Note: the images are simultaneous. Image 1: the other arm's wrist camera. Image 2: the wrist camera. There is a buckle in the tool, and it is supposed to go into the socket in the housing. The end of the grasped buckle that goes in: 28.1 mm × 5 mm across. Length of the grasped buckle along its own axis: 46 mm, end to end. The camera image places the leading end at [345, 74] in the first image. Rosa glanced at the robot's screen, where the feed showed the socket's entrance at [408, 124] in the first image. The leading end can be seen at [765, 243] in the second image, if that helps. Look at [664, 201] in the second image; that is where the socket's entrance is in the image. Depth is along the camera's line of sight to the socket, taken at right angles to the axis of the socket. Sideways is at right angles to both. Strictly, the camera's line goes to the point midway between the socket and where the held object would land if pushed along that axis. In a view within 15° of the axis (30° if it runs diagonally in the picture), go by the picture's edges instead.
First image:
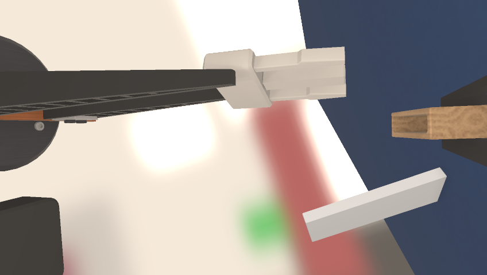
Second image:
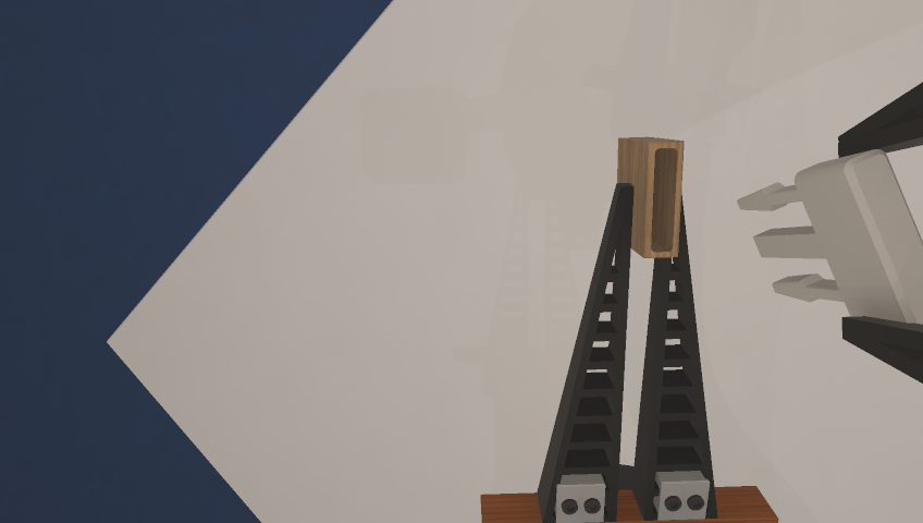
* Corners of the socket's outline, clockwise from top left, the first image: [392, 117], [427, 113], [427, 133], [393, 132]
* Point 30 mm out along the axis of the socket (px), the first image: [322, 127]
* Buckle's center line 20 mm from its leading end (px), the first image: [287, 78]
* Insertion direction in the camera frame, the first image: [0.99, -0.03, -0.10]
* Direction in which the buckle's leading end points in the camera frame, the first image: [0.95, -0.02, -0.32]
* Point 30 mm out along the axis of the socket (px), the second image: [706, 218]
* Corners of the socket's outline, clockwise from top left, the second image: [655, 148], [677, 147], [672, 251], [650, 252]
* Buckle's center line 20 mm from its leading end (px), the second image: [812, 241]
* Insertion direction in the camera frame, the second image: [-0.01, -0.23, 0.97]
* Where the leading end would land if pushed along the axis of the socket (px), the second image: [725, 226]
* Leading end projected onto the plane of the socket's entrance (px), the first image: [416, 70]
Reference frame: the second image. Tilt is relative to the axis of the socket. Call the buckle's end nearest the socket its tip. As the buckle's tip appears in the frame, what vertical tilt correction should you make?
Tip tilted up
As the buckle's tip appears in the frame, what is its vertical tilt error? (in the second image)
Tip tilted down
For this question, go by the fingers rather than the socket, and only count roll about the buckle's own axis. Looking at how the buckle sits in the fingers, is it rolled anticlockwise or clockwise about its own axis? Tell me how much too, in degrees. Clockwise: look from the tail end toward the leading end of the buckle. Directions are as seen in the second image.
21 deg anticlockwise
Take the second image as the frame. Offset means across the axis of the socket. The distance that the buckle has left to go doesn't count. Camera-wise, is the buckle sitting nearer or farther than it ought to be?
farther
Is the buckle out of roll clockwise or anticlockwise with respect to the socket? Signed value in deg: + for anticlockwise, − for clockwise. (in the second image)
21
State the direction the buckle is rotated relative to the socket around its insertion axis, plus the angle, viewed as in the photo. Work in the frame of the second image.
counterclockwise, 21°
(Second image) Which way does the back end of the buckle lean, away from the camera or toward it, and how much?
Toward the camera, 5 degrees.
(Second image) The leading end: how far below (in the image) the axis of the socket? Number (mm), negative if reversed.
0.1
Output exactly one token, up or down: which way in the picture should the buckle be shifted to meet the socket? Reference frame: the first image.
down
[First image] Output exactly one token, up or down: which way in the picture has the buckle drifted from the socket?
up
